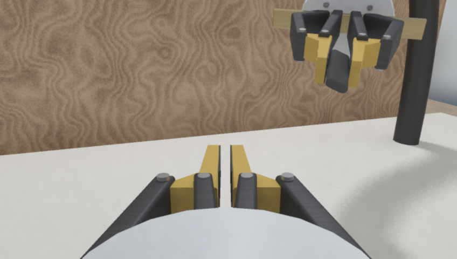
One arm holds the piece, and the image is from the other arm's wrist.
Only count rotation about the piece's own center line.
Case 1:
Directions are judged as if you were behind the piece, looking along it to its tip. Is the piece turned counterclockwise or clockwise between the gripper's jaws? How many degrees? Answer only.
23.7° counterclockwise
